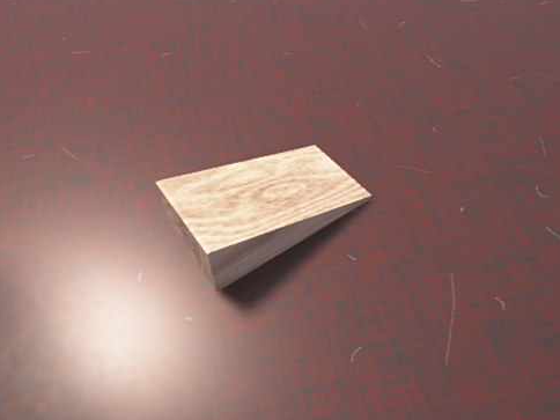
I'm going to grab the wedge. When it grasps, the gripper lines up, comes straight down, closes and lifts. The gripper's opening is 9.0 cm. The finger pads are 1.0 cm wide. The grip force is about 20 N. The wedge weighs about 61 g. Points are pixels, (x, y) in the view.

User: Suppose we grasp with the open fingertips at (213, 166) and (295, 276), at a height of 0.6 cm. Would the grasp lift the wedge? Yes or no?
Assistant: Yes
